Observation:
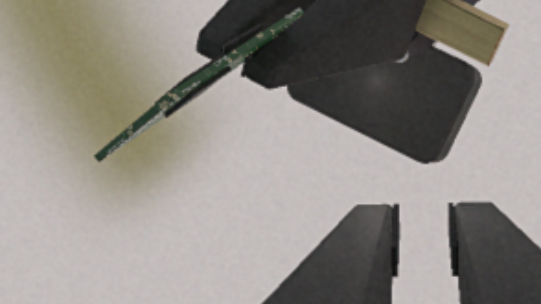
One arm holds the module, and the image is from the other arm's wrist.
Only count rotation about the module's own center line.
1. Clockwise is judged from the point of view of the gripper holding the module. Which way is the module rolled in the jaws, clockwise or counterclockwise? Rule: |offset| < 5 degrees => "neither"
counterclockwise

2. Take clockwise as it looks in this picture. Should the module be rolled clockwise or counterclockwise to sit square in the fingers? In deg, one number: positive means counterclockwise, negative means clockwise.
+31
